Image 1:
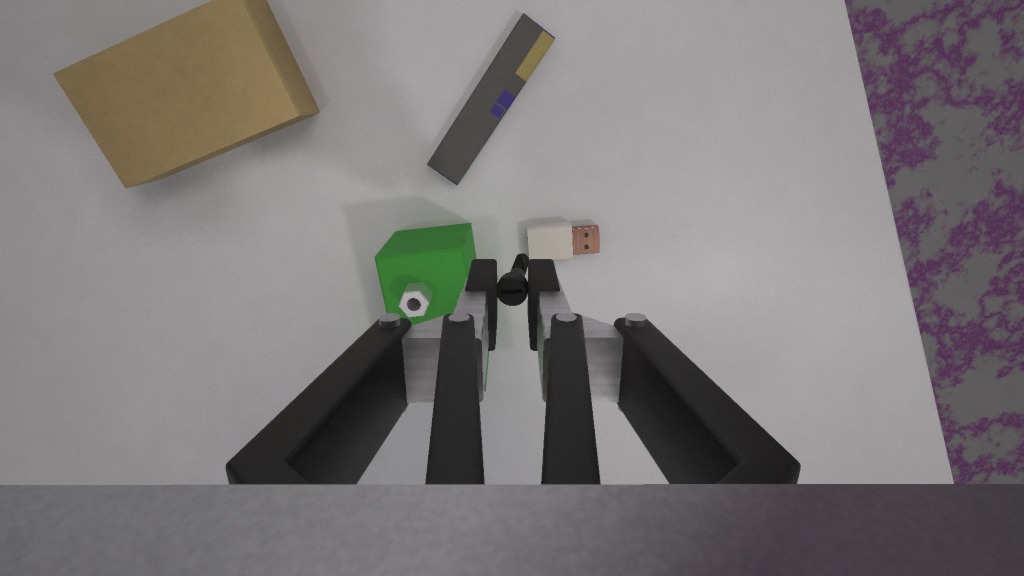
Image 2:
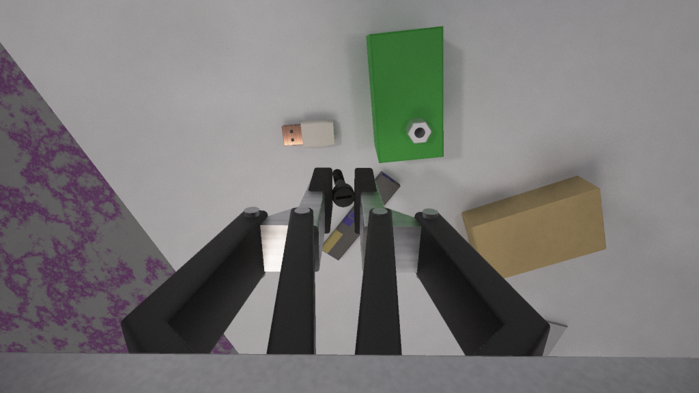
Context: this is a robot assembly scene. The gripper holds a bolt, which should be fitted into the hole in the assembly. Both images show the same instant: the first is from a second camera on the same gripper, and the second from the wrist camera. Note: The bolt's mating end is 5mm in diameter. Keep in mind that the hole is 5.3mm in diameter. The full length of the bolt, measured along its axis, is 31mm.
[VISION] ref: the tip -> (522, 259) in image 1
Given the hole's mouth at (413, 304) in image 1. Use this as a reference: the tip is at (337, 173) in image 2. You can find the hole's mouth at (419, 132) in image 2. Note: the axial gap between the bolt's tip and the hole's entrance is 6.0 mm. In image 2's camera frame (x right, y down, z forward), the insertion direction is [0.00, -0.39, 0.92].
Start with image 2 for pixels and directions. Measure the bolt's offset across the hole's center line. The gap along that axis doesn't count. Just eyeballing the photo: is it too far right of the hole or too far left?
It's too far left.
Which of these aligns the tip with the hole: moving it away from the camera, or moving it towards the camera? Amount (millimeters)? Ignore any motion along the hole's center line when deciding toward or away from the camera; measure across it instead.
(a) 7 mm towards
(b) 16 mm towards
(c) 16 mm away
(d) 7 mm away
a
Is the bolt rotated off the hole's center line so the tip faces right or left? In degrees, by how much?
7° left
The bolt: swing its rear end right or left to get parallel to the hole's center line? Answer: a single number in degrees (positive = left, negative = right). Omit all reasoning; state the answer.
7
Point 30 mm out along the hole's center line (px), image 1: (397, 340)
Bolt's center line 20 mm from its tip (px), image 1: (515, 279)
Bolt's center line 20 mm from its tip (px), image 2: (341, 187)
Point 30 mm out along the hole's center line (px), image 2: (432, 149)
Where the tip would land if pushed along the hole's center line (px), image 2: (337, 169)
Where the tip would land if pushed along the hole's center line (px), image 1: (522, 254)
